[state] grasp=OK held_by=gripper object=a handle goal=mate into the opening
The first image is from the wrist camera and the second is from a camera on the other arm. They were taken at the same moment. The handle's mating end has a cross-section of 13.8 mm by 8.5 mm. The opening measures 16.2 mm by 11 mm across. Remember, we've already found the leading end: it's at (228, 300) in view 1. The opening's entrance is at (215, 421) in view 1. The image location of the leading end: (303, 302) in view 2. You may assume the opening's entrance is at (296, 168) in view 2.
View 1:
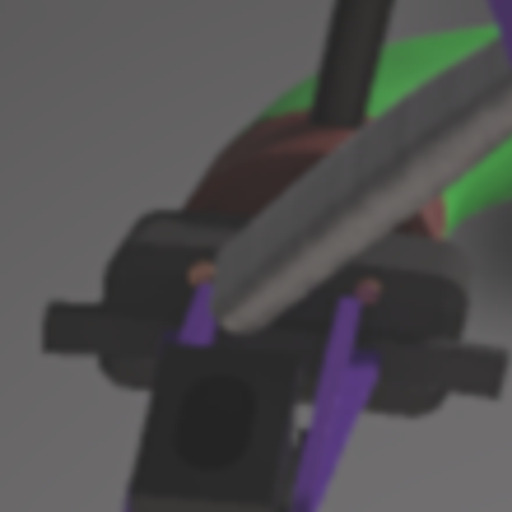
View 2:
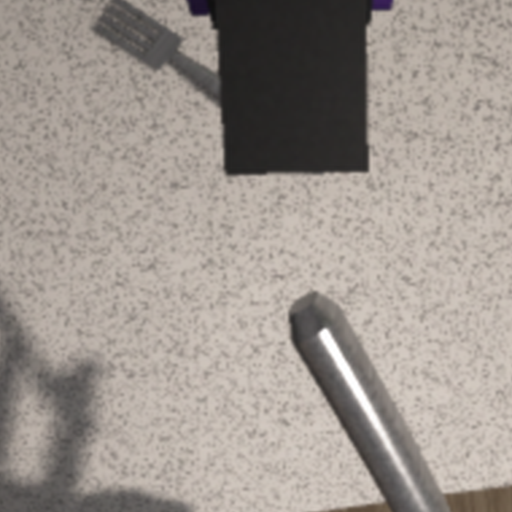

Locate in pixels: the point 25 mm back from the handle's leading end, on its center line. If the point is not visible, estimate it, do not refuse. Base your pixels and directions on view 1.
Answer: (329, 215)
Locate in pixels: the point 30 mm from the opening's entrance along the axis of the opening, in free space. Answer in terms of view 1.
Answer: (214, 309)
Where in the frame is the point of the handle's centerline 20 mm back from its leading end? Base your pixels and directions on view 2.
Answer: (361, 402)
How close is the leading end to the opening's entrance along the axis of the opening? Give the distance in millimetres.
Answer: 21.4 mm
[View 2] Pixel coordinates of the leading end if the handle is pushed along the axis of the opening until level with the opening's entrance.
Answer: (298, 170)
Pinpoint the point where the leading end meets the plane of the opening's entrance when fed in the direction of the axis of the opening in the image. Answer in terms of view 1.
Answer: (227, 378)
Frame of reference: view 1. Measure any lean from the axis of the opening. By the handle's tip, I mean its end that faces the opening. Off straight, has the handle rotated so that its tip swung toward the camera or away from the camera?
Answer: Away from the camera
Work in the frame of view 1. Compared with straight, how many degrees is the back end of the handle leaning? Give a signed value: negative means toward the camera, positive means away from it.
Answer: -7°
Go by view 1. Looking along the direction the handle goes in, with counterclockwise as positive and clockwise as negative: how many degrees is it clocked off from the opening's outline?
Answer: 7°
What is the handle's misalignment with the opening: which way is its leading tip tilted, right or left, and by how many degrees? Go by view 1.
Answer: Left, 27 degrees
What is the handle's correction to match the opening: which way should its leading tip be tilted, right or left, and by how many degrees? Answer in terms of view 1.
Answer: Right, 27 degrees
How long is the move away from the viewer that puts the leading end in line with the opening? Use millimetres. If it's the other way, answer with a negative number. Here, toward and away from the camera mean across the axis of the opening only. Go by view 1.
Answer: -7.1
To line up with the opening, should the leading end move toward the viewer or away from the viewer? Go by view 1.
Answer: toward
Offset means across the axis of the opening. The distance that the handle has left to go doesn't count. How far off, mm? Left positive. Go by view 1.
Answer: -1.8 mm
